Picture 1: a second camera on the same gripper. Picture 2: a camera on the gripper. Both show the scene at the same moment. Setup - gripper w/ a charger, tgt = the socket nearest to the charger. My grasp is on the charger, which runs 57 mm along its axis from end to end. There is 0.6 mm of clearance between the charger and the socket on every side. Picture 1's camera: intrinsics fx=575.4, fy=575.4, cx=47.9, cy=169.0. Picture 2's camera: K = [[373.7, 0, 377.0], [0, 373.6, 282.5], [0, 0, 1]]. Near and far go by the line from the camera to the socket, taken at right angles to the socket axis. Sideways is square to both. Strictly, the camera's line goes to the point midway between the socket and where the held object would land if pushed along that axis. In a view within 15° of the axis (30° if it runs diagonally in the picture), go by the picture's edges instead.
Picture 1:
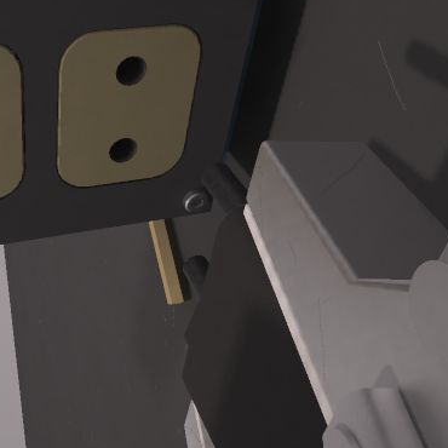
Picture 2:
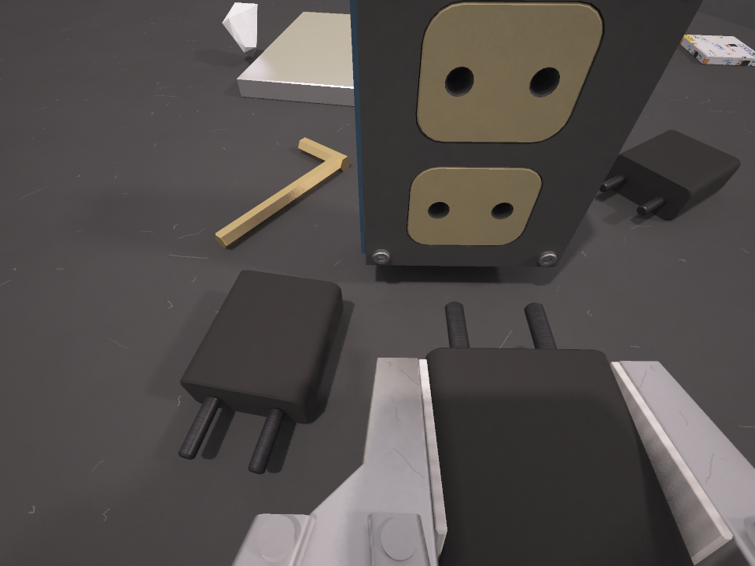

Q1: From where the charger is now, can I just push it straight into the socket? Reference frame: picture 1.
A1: Yes. It's lined up and straight, so slide it straight in.
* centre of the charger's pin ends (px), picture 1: (202, 220)
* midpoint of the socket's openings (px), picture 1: (127, 112)
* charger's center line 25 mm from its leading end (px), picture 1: (290, 349)
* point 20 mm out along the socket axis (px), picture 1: (164, 168)
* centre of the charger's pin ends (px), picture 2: (493, 306)
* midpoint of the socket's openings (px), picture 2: (470, 210)
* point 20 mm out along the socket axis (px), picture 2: (481, 259)
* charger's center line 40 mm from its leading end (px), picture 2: (535, 494)
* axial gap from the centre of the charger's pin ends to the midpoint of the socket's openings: 35 mm
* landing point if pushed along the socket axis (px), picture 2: (471, 211)
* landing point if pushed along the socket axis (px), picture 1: (128, 110)
